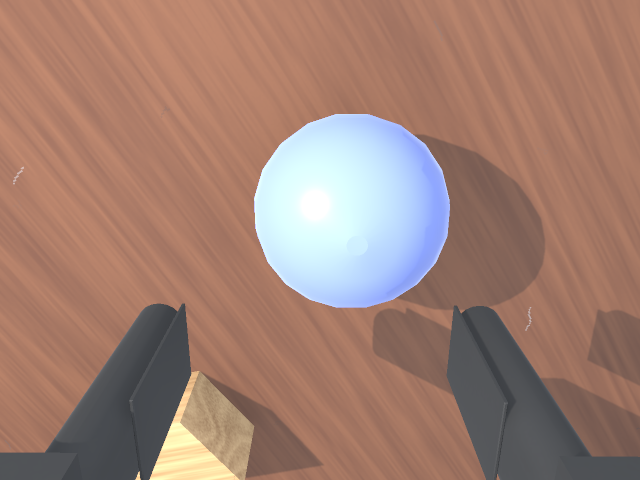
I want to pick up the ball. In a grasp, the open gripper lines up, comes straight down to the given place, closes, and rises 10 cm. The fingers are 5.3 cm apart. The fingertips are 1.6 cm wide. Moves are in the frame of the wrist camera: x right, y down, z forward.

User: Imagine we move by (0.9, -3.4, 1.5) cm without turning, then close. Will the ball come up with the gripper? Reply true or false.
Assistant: true

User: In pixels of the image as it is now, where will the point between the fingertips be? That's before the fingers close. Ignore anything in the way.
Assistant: (357, 180)

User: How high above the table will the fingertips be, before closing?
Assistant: 2.8 cm
